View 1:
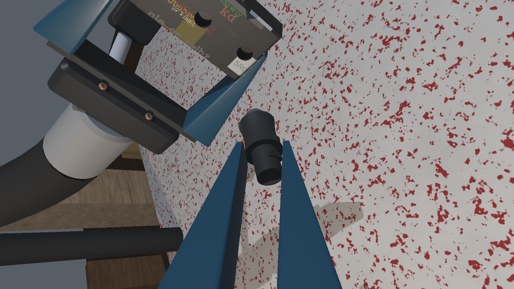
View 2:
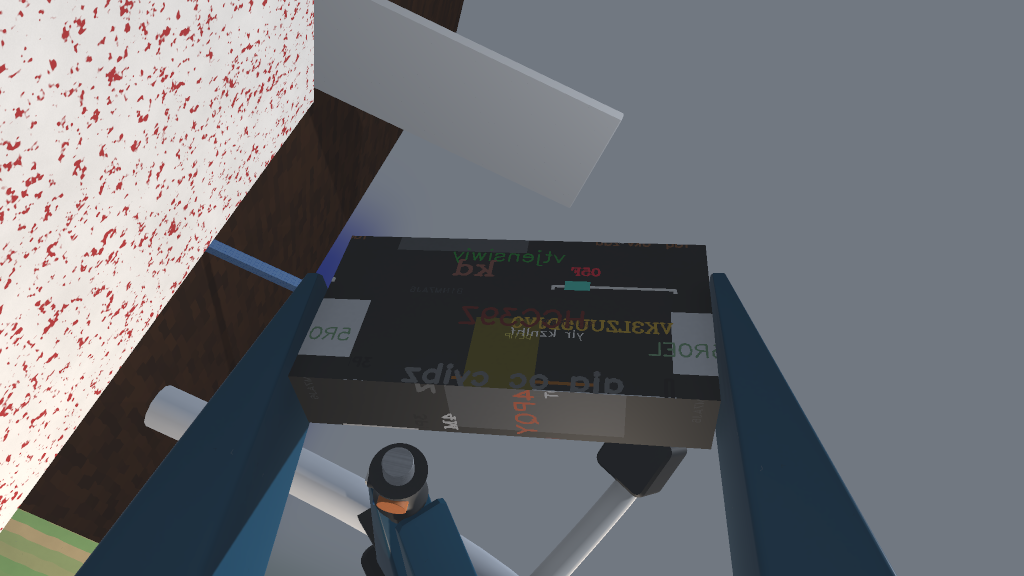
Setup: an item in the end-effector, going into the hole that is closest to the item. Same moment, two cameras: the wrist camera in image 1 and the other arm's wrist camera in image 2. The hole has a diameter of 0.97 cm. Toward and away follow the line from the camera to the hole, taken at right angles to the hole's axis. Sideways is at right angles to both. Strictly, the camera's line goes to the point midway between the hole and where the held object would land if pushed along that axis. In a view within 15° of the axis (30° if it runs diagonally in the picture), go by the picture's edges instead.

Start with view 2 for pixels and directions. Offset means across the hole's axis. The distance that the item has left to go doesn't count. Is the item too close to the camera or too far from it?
Too far
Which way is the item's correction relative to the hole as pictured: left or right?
Right
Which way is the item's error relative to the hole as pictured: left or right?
Left
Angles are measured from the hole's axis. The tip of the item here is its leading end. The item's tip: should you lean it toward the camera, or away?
away
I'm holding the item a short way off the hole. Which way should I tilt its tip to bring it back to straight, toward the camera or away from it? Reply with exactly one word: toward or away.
away
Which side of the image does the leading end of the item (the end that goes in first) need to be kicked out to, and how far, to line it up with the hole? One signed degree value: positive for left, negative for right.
4.8°
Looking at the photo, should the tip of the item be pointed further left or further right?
It should be pointed further left.
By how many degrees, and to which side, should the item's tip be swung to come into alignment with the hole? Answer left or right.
4.8 degrees, left
